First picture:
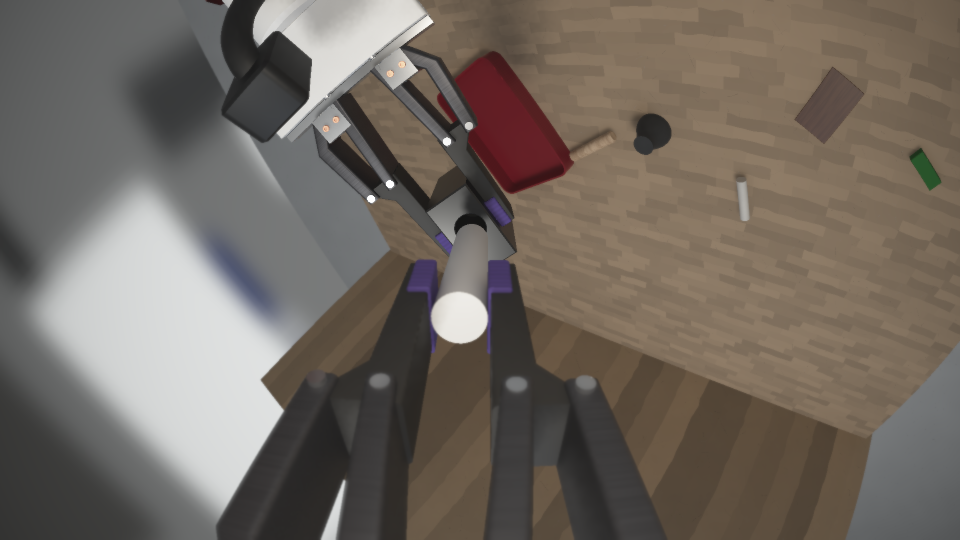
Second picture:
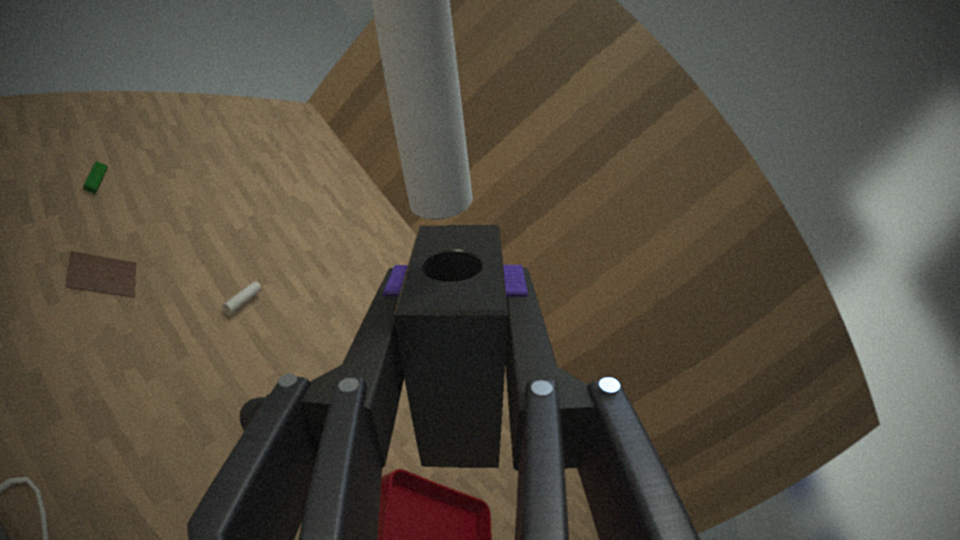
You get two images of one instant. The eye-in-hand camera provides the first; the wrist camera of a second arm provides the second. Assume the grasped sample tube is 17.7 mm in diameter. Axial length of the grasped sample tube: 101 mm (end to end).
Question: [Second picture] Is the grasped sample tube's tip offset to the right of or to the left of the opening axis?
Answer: left
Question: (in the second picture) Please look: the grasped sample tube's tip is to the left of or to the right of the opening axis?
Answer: left
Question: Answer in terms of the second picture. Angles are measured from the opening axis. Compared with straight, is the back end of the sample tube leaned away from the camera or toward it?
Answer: Toward the camera
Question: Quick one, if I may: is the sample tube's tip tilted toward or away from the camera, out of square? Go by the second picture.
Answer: Away
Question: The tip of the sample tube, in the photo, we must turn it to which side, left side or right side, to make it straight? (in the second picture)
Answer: left
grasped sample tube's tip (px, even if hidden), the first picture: (471, 239)
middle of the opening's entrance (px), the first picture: (470, 228)
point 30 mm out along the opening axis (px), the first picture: (468, 250)
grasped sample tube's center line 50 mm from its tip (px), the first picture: (467, 267)
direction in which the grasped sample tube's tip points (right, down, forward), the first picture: [0.02, -0.31, 0.95]
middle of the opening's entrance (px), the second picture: (451, 264)
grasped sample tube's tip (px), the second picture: (441, 204)
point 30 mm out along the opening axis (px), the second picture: (448, 170)
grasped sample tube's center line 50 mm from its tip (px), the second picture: (414, 24)
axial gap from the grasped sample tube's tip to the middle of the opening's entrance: 20.1 mm
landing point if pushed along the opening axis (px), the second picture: (444, 265)
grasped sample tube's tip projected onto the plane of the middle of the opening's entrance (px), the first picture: (472, 225)
